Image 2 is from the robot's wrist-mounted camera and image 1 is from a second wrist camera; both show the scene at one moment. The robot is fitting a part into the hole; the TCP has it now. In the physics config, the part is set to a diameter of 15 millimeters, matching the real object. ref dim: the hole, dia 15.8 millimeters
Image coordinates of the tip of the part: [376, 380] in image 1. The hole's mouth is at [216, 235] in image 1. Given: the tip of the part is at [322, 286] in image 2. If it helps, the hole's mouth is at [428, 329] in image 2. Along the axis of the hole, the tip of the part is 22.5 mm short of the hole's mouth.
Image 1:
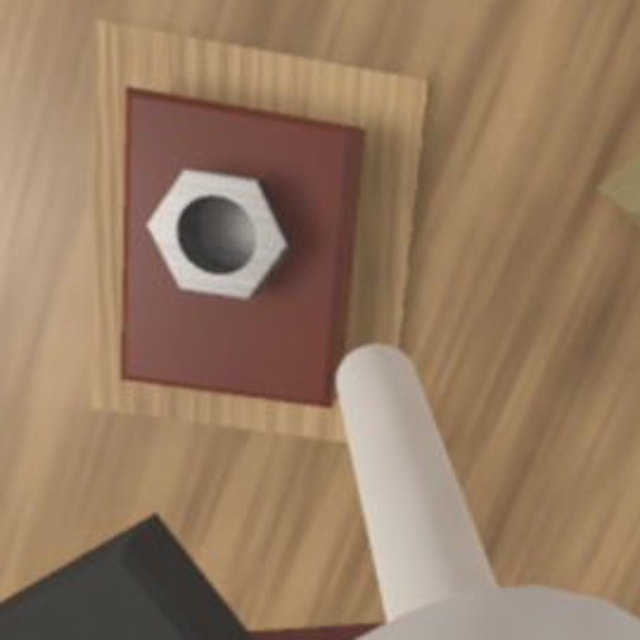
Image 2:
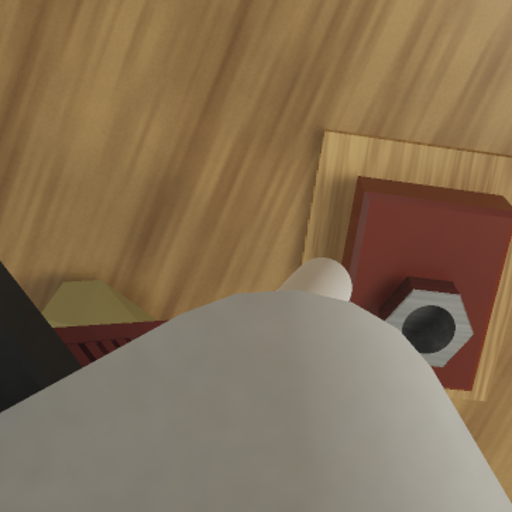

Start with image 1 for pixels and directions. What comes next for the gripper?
Tilt the part's rear end 13° left and 13° up in the image, pivoting on its tip. Shift the part 3.30 cm left and 2.54 cm up in the image. Then slide it straight in.
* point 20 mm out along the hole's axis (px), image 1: [185, 243]
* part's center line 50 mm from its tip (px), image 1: [420, 527]
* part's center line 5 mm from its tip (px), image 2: [319, 291]
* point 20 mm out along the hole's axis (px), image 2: [444, 365]
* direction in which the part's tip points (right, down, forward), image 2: [0.14, -0.08, 0.99]
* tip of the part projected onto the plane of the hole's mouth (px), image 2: [315, 252]
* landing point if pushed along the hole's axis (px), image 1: [388, 357]
